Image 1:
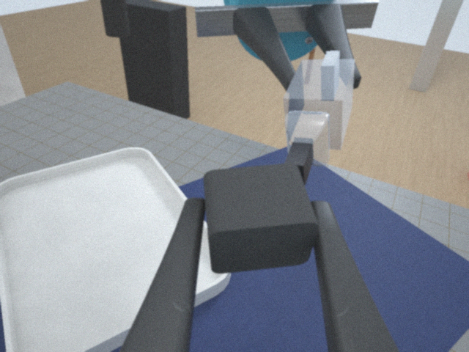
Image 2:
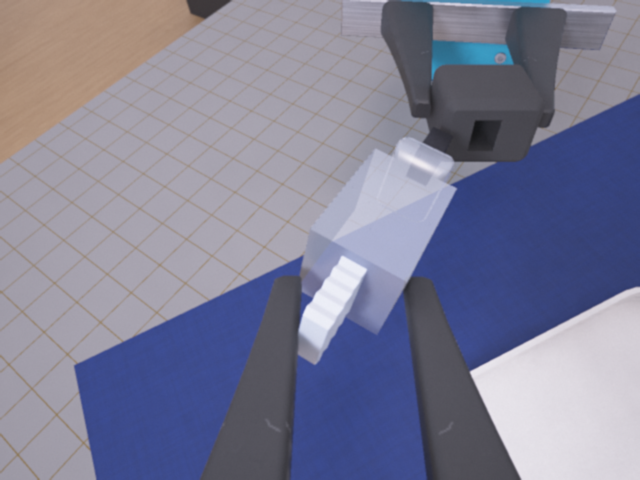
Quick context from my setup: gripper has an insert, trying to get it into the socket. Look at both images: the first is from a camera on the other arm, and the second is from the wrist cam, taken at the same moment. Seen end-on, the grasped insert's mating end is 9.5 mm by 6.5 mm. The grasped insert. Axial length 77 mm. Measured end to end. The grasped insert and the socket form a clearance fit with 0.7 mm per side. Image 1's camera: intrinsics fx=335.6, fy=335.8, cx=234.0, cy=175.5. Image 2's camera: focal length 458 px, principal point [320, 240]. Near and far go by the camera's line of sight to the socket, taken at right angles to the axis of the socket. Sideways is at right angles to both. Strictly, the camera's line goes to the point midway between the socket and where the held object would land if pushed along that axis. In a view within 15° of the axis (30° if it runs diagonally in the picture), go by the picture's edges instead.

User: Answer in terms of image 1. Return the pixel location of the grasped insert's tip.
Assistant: [294, 174]

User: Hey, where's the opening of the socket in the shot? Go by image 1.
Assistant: [254, 185]

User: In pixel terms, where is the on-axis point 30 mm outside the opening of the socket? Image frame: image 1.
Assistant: [241, 127]

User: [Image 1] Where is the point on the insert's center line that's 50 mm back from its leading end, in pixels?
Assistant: [323, 96]

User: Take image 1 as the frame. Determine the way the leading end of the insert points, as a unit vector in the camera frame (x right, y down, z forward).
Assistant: [-0.36, 0.68, -0.64]

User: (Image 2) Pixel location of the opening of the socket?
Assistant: [484, 136]

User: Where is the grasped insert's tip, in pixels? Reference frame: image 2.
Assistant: [437, 143]

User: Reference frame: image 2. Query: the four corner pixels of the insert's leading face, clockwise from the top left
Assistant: [434, 126], [453, 135], [441, 159], [423, 150]

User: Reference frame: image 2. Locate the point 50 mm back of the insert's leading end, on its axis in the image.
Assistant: [366, 253]

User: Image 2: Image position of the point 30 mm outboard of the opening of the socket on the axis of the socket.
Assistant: [510, 202]

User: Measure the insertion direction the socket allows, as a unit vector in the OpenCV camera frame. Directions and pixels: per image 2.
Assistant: [0.02, -0.72, 0.69]

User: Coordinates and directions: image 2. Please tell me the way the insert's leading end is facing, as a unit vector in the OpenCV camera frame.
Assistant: [0.49, -0.64, 0.60]

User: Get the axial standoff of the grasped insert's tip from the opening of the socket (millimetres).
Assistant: 3.1 mm

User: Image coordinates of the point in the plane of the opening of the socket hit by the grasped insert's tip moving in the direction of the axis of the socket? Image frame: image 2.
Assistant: [436, 137]

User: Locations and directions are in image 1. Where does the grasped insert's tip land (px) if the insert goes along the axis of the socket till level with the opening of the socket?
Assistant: [297, 181]

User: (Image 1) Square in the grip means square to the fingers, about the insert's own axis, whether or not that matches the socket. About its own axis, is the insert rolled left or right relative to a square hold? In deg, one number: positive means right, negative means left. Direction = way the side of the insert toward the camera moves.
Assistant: -11.4

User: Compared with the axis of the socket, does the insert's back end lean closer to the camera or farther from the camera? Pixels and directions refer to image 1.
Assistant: Farther

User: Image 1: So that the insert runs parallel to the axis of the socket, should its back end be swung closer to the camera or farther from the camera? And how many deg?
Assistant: Closer, 8.2 degrees

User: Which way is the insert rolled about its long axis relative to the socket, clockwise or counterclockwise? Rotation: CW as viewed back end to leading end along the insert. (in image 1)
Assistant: Clockwise

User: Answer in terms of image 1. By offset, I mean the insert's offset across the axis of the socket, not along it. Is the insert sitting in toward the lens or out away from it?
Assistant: out

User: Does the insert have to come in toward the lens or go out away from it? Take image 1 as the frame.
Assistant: in
